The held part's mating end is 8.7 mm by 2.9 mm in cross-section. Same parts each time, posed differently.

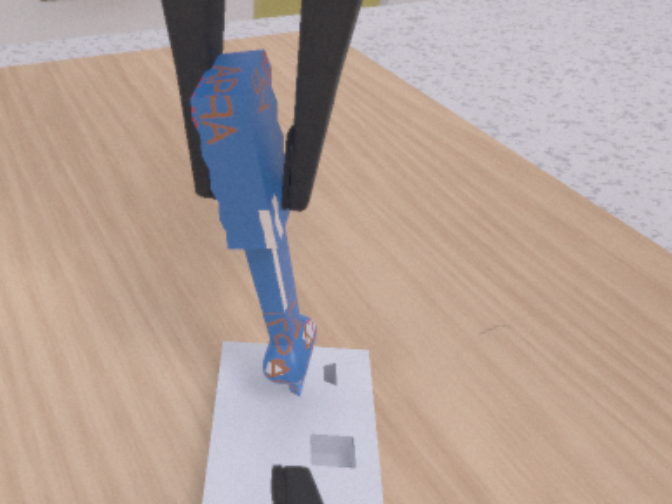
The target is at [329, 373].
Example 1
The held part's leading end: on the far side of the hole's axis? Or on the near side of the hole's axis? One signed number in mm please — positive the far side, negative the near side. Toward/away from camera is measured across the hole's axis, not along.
-8.8
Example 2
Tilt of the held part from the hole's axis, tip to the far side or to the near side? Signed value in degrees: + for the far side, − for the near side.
8
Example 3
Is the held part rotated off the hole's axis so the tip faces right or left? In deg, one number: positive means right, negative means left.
12
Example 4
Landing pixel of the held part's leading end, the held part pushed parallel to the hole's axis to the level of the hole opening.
[297, 391]

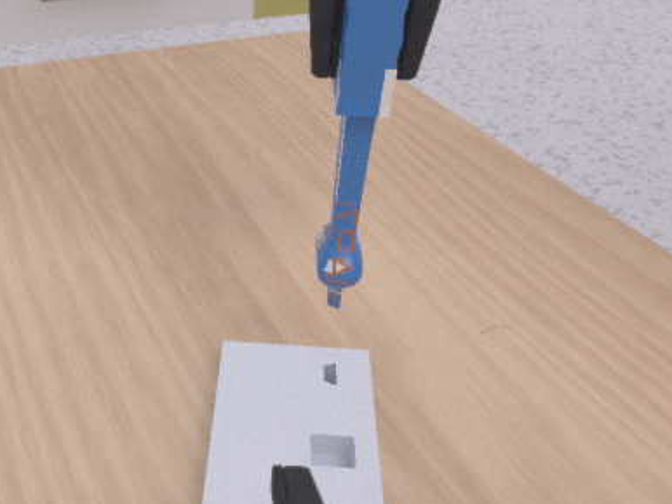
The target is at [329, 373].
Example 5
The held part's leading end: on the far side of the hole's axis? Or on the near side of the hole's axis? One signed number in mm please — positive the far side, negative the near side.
2.7
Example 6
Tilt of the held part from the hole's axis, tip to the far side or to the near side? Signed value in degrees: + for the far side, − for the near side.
2
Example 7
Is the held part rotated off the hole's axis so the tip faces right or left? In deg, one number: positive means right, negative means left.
0
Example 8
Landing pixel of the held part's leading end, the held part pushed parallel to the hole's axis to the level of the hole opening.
[323, 366]

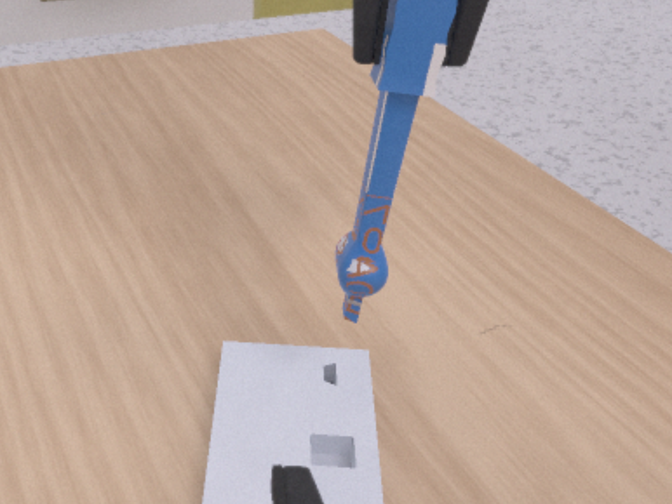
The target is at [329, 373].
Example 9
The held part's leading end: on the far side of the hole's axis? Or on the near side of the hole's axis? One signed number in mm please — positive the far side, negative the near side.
-10.7
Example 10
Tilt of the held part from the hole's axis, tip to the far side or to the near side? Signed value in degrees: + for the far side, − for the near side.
-11
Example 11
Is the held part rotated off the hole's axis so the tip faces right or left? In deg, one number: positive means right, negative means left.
-4
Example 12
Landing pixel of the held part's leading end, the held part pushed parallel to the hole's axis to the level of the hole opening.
[335, 401]

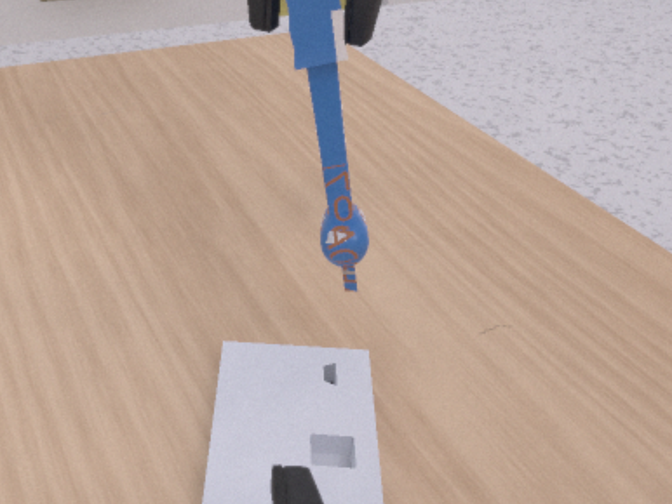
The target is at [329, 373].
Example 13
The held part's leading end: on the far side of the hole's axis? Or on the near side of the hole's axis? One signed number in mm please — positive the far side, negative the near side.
-3.0
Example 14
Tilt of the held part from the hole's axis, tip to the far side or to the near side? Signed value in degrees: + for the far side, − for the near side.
-11
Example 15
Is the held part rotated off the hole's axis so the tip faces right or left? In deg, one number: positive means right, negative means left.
15
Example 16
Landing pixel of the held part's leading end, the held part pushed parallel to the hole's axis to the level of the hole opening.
[336, 381]

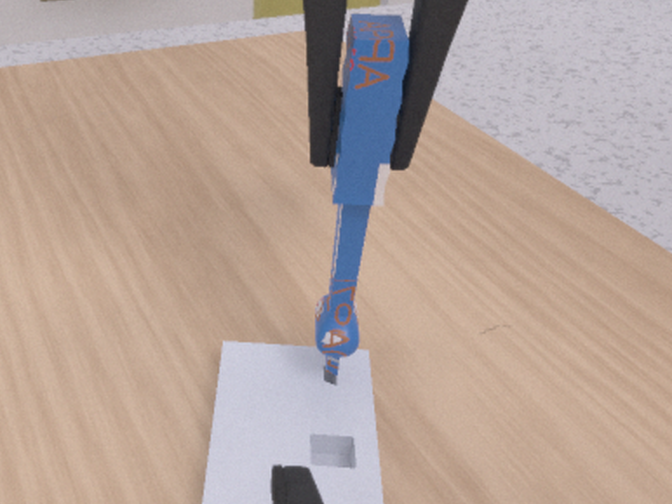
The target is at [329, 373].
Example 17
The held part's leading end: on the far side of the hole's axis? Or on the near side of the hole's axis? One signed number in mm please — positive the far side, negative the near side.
0.0
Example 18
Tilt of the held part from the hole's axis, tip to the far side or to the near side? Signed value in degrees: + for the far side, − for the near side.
0
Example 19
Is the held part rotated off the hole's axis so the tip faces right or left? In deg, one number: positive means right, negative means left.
0
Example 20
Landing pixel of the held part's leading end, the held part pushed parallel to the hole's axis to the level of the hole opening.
[329, 373]

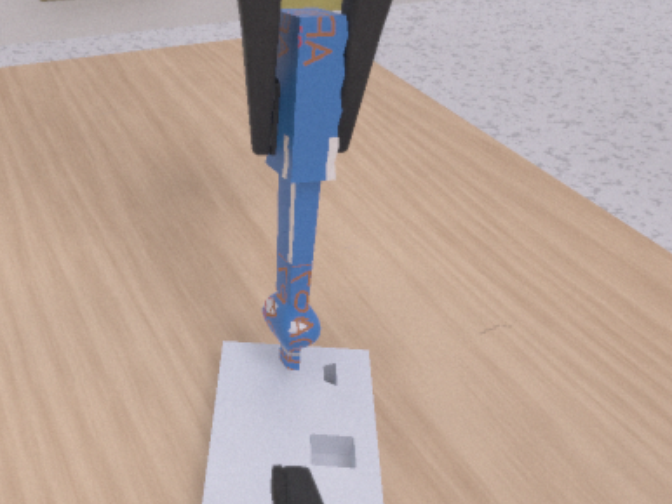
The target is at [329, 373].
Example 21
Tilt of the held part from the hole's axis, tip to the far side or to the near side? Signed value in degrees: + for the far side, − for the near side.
-10
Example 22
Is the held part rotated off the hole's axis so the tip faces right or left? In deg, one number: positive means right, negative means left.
2
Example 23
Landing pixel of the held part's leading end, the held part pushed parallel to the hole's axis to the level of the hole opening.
[287, 371]

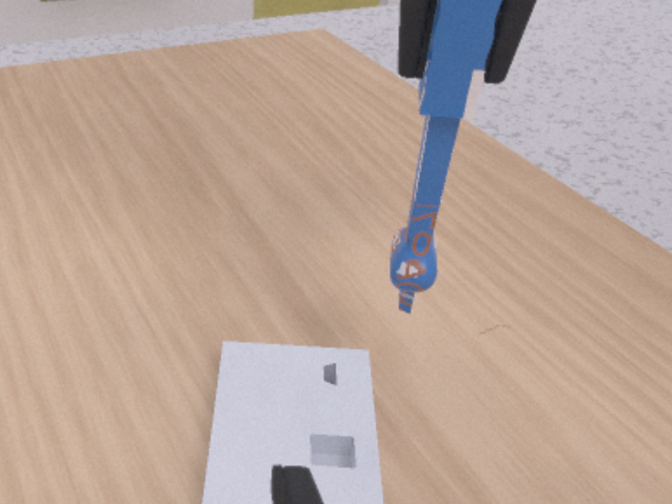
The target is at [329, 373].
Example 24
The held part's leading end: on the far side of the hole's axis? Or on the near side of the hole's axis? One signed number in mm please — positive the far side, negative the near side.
5.4
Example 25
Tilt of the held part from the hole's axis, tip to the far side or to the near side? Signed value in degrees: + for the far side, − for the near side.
0
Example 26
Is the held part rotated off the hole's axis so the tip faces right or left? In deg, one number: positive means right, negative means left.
0
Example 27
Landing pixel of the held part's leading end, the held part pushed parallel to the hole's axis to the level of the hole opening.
[390, 370]

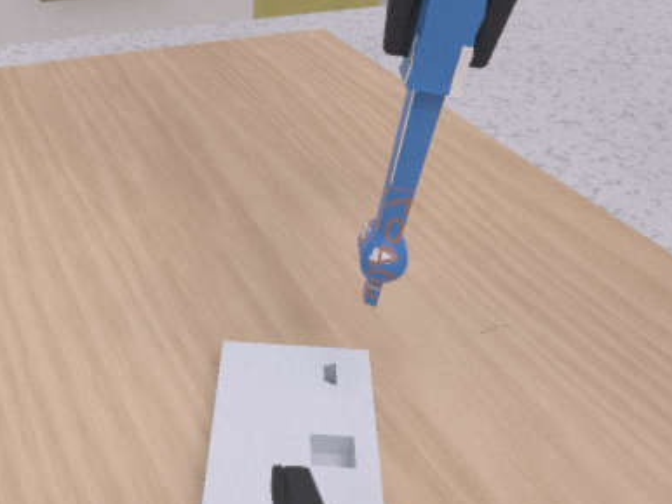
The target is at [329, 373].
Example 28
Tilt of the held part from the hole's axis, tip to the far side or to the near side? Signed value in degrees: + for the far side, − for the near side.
-7
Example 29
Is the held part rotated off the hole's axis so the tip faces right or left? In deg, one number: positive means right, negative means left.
-5
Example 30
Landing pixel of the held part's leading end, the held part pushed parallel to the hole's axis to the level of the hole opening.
[355, 377]
